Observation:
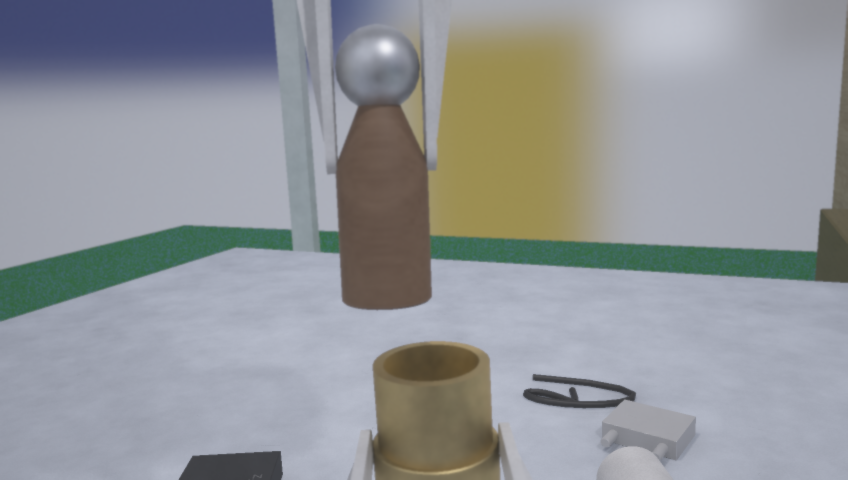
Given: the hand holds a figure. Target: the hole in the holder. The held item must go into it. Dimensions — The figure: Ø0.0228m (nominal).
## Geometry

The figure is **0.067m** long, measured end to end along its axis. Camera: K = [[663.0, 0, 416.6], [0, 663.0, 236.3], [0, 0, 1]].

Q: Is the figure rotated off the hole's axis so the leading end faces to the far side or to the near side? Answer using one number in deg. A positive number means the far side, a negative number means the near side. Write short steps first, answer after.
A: If it were straight, the figure would be seen about 74° from end-on
It's seen about 77° from end-on
Its rear end leans 77 - 74 = 3° to the far side, so its leading end points to the near side
Final answer: -3
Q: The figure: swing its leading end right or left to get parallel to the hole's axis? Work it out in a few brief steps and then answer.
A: Leading end at (387,299)
50 mm back along its center line: (378,98)
If it were straight, that would be at (373,98)
The difference has a component of 5.5 px right
At about 4.15 px/mm, that's 5.5 / 4.15 = 1.3 mm
Its rear end leans asin(1.3 / 50) = 1° that way, so its leading end points left
Final answer: Right
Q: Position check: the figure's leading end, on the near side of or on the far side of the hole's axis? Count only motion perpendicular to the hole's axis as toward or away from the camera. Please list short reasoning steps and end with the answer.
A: Leading end at (387,299), hole at (431,361)
Gap along the axis ≈ 13.6 mm
Pushed straight in, it lands at (390,350)
Its miss has a component of 14.1 px to the far side
Scale that way ≈ 1.47 px/mm
Offset = 14.1 / 1.47 = 9.6 mm
Final answer: Far side
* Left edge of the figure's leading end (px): (344,301)
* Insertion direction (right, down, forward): [0.06, 0.98, 0.19]
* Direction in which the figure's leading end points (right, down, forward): [0.03, 0.99, 0.14]
